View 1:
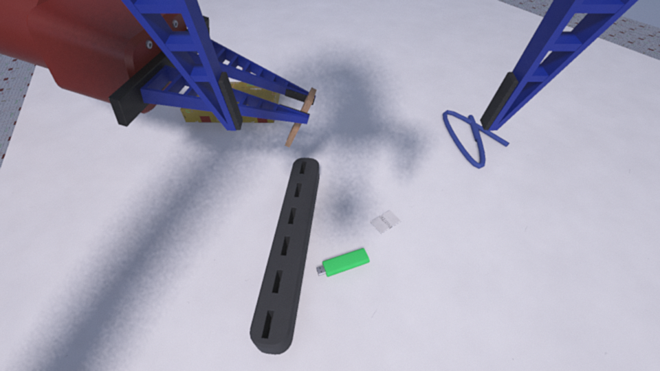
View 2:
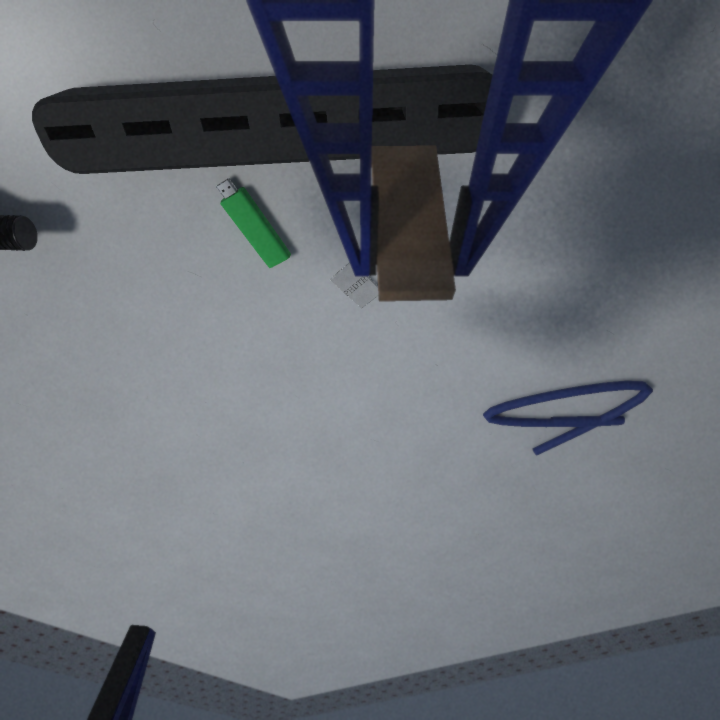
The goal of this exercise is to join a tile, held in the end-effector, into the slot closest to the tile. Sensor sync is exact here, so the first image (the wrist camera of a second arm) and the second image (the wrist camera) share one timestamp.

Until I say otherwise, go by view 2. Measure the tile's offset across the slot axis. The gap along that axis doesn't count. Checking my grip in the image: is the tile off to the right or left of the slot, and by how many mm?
Right, 2.9 mm
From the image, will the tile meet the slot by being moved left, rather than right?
Yes
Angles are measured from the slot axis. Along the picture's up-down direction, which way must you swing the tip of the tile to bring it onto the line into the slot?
Downward
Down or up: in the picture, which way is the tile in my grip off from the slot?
up
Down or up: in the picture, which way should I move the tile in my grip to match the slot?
down
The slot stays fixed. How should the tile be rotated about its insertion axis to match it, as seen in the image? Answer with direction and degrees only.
counterclockwise 3 degrees
